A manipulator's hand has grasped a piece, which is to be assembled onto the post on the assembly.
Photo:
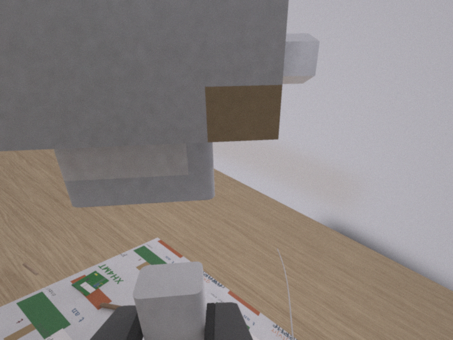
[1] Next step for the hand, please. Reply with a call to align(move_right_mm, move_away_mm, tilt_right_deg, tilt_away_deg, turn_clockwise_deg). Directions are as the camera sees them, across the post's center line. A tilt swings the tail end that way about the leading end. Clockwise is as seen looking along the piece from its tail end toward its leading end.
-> align(0.1, 0.0, 0, 0, 0)
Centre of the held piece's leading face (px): [154, 181]
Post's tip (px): [169, 278]
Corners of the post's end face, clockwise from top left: [141, 265], [202, 261], [202, 293], [130, 299]
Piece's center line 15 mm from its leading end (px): [141, 104]
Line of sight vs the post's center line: 43°
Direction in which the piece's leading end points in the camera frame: [0.02, 0.91, 0.41]
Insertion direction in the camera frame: [0.02, 0.91, 0.41]
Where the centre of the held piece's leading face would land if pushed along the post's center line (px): [169, 278]
